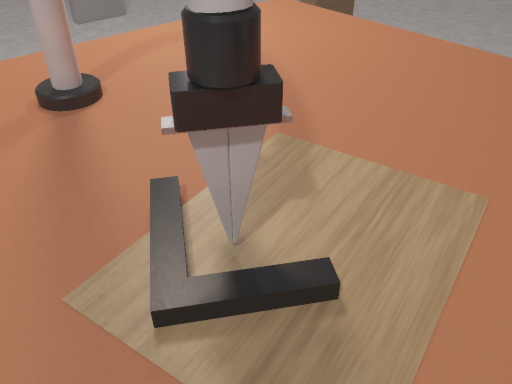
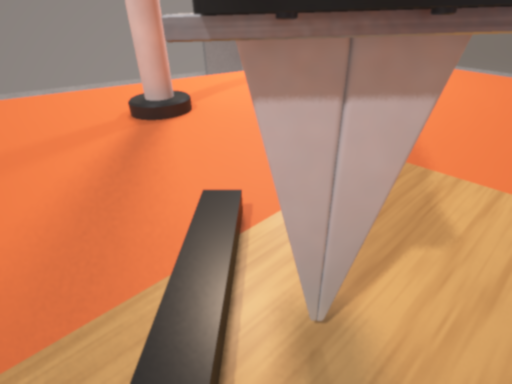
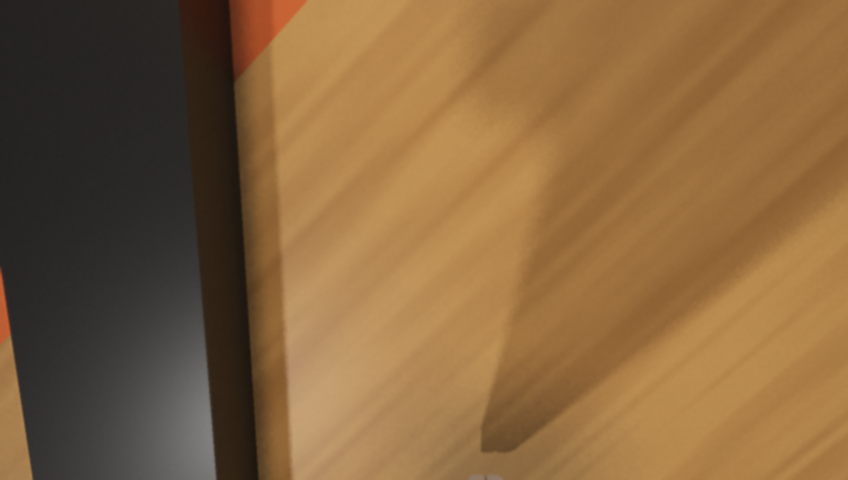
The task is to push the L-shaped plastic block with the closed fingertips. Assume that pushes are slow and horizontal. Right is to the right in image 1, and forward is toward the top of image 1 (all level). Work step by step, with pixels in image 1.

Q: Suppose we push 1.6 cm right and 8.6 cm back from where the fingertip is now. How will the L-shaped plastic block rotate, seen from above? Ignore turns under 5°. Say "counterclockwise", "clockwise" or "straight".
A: Center of mass: [203, 258]
Path: [232, 241] to [250, 322]
Looking along the push, its line passes 2.7 cm left of the center of mass.
Pushing on the left turns it clockwise.
Answer: clockwise
